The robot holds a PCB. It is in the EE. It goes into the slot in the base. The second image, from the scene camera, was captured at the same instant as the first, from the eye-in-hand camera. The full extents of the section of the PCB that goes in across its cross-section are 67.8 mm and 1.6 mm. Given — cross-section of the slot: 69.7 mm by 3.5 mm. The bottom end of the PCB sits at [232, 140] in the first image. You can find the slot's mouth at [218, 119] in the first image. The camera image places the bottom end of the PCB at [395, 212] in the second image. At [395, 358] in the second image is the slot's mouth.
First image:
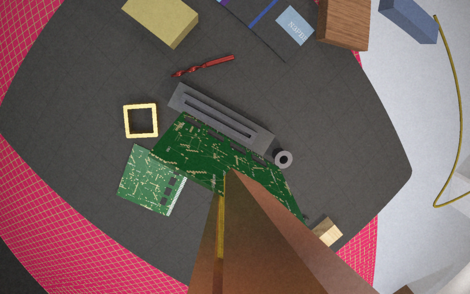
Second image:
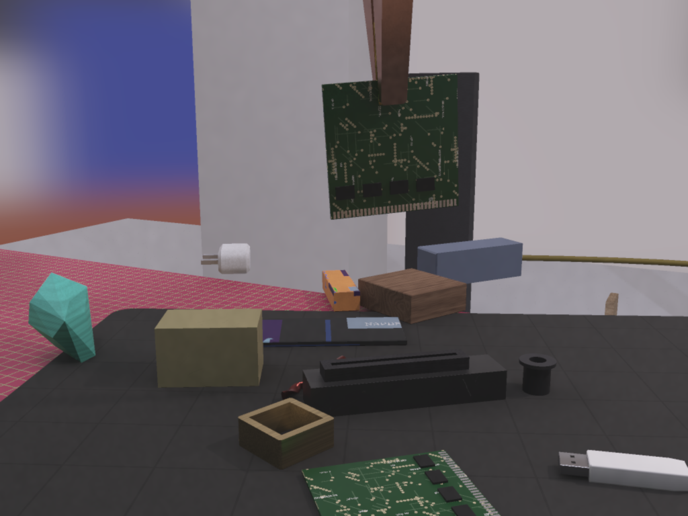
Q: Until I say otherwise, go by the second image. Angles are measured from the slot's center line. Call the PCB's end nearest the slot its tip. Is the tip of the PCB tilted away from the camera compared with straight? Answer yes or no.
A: yes
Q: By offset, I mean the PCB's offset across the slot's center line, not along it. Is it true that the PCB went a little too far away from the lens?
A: Yes
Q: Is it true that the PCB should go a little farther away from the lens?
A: No
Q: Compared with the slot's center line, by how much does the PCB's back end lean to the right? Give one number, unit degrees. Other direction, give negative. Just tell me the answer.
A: -3
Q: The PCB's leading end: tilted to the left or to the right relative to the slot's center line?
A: right
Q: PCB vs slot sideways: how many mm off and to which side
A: 1.0 mm, left
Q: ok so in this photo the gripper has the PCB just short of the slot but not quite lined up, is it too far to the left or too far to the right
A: too far to the left
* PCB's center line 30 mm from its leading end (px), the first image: [234, 160]
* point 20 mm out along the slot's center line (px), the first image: [220, 124]
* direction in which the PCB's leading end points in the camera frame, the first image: [-0.03, -0.34, 0.94]
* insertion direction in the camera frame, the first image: [-0.14, -0.31, 0.94]
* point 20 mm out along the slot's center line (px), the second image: [395, 323]
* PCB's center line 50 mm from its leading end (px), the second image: [391, 114]
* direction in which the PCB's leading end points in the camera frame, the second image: [0.06, 0.95, 0.31]
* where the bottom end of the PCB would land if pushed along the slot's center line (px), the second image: [393, 356]
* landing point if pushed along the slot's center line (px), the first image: [220, 116]
